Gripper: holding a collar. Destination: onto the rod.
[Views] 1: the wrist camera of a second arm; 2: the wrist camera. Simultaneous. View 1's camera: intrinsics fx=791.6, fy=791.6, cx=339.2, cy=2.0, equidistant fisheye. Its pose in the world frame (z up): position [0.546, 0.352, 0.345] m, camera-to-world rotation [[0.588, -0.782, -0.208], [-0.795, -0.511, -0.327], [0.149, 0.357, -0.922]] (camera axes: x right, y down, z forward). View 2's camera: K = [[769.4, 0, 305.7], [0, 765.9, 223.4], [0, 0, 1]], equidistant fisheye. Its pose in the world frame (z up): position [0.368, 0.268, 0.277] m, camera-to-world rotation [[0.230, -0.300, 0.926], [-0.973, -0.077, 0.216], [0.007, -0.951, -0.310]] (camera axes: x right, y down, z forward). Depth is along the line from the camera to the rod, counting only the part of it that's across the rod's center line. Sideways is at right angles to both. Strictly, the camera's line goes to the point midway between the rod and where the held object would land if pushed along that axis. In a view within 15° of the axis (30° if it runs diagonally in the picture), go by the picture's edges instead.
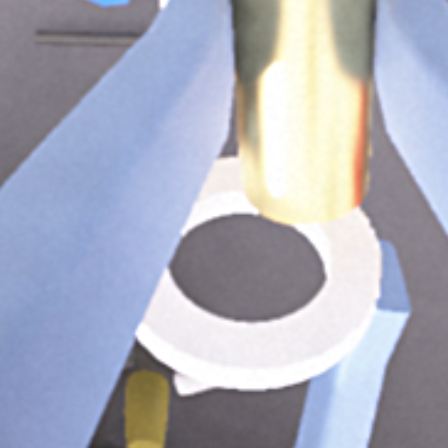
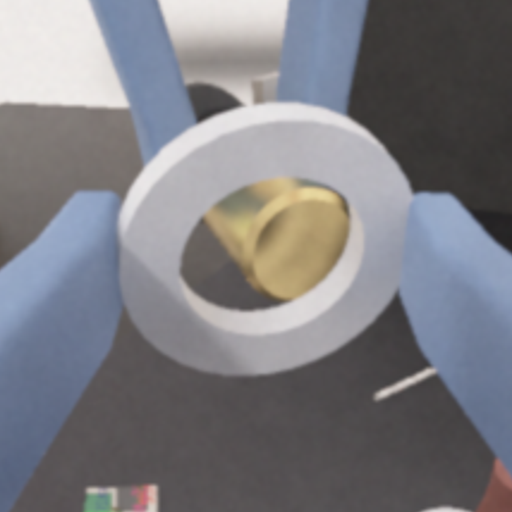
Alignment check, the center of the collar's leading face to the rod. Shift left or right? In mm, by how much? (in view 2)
Right, 3.7 mm
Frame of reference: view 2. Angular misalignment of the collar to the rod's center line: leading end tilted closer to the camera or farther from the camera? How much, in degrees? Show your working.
Leading end at (264, 239)
10 mm back along its center line: (281, 276)
If it were straight, that would be at (287, 266)
The difference has a component of 4.1 px farther from the camera
At about 5.71 px/mm, that's 4.1 / 5.71 = 0.7 mm
Its rear end leans asin(0.7 / 10) = 4° that way, so its leading end points closer to the camera
Answer: Closer, 4 degrees
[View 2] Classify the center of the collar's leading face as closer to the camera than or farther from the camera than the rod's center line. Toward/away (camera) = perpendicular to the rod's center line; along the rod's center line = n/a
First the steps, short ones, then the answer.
View 2: leading end at (264, 239), rod at (305, 250)
View 1: leading end at (248, 253), rod at (304, 188)
Let g be the gap along the axis, d the offset away from view 2's camera, and s the offset to the right in view 2
s ≈ -3.7 mm
In view 2 it looks -5.7 mm out along the axis: 0.56 g + 0.83 d + 0.02 s = -5.7
In view 1 it looks 11.2 mm out along the axis: 0.77 g - 0.53 d + 0.36 s = 11.2
Solving: g = 7.9 mm, d = -12.1 mm
Answer: Closer
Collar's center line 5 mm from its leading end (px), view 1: (247, 269)
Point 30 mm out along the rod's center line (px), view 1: (306, 303)
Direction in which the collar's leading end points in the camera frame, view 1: [0.13, -0.81, -0.57]
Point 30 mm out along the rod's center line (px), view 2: (387, 335)
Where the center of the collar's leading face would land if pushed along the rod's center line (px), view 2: (247, 220)
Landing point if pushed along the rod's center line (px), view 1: (246, 219)
